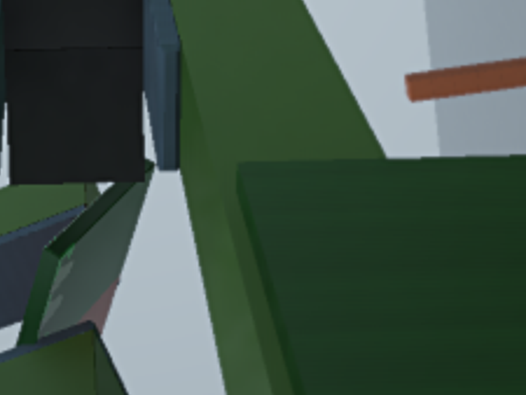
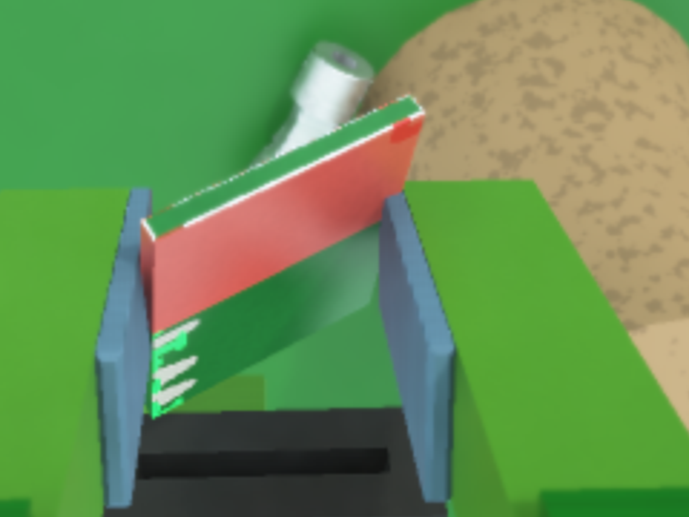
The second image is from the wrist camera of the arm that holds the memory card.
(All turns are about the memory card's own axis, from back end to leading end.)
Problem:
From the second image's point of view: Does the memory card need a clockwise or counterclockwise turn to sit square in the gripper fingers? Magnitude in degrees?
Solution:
Clockwise, 30.2 degrees
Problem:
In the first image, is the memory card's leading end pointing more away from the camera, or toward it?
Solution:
Toward
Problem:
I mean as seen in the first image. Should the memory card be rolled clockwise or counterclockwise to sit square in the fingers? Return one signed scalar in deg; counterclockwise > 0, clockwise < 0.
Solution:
30.2
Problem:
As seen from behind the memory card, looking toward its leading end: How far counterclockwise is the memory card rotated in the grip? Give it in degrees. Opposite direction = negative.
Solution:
30.2
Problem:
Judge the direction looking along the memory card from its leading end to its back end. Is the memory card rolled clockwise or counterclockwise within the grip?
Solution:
Clockwise
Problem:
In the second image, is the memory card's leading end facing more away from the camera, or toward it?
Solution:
Away
